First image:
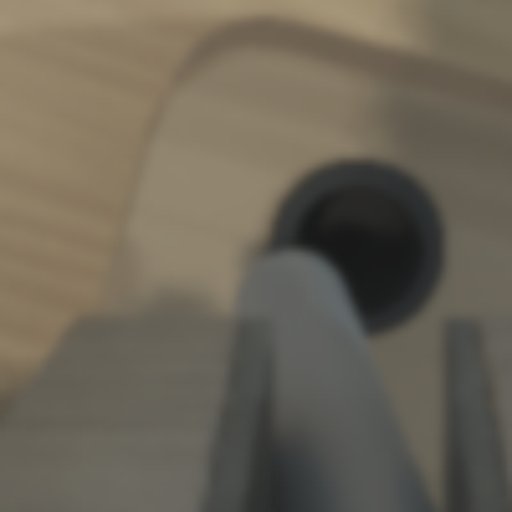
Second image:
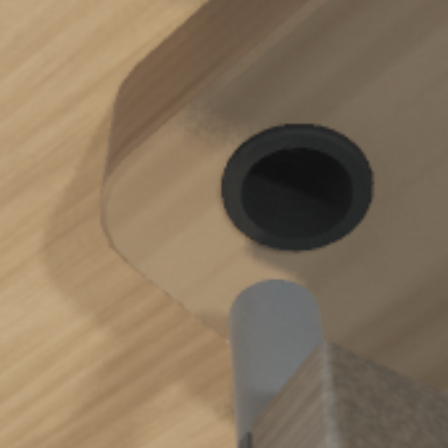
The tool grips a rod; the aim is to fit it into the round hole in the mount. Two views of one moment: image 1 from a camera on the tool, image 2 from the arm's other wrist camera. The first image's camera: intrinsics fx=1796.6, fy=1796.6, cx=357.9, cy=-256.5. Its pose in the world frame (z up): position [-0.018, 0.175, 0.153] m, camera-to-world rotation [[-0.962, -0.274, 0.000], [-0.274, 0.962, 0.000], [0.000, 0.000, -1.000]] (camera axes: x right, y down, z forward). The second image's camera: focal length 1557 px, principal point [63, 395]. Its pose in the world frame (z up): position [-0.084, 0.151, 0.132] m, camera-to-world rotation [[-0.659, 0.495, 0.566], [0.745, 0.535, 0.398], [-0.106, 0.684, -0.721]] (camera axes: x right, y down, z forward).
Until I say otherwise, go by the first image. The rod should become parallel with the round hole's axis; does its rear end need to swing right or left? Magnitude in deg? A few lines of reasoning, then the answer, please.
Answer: Leading end at [289, 306]
30 mm back along its center line: [344, 482]
If it were straight, that would be at [266, 486]
The difference has a component of 76.8 px right
At about 19.18 px/mm, that's 76.8 / 19.18 = 4.0 mm
Its rear end leans asin(4.0 / 30) = 8° that way, so its leading end points left
=> Left, 8°
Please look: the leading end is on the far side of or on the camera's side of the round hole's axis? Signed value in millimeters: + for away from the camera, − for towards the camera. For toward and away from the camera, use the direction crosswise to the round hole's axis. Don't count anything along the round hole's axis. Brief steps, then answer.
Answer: The first image: leading end at [289, 306], round hole at [357, 250]
The second image: leading end at [273, 315], round hole at [296, 194]
Let g be the gap along the axis, d the offset away from the first image's camera, and s the offset to the right in the first image
s ≈ -4.7 mm
In the first image it looks 3.7 mm out along the axis: 0.27 g + 0.96 d + 0.06 s = 3.7
In the second image it looks 10.3 mm out along the axis: 0.59 g + 0.47 d - 0.66 s = 10.3
Solving: g = 11.5 mm, d = 0.9 mm
=> 0.9
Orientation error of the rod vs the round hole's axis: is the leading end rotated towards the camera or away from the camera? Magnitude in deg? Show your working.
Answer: If it were straight, the rod would be seen about 18° from end-on
It's seen about 18° from end-on
Its rear end leans 18 - 18 = 0°
=> 0°
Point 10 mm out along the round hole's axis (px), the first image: [357, 291]
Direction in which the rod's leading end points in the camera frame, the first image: [-0.13, 0.00, 0.99]
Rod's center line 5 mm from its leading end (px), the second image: [277, 348]
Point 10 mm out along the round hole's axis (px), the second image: [297, 264]
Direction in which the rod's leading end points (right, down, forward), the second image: [0.05, -0.59, 0.80]
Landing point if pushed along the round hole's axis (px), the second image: [274, 233]
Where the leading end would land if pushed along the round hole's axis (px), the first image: [295, 258]
